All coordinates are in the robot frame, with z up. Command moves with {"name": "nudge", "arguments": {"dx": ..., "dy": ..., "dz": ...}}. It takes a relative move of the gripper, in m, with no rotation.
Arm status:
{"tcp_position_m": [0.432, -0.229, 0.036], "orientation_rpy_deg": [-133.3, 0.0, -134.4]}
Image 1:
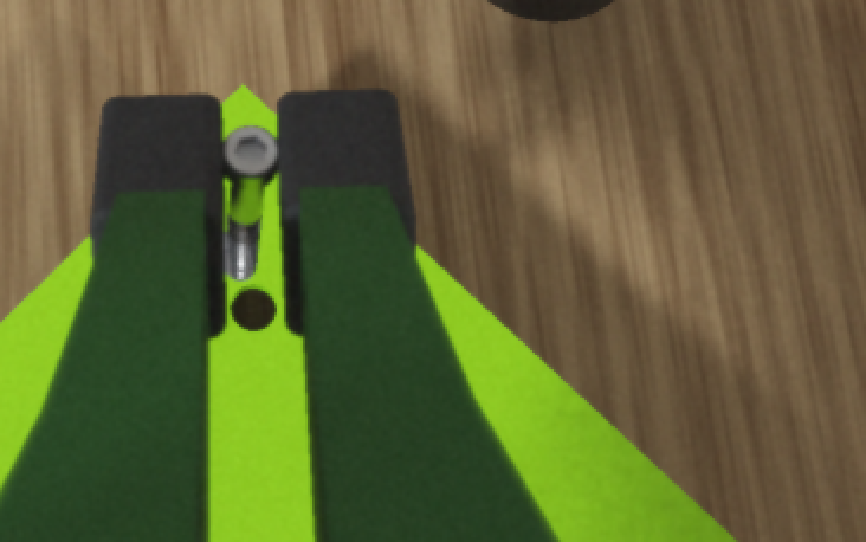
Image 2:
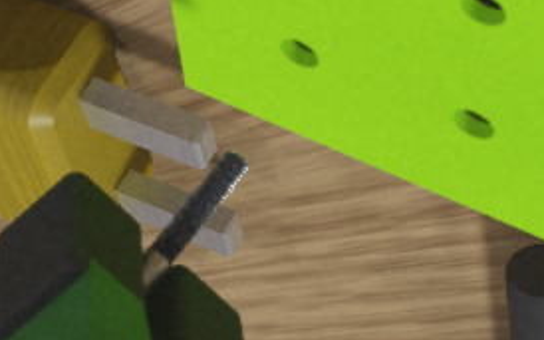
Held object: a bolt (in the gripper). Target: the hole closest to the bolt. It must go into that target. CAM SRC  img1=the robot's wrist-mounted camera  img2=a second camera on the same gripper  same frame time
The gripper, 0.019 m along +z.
{"name": "nudge", "arguments": {"dx": 0.000, "dy": 0.000, "dz": 0.019}}
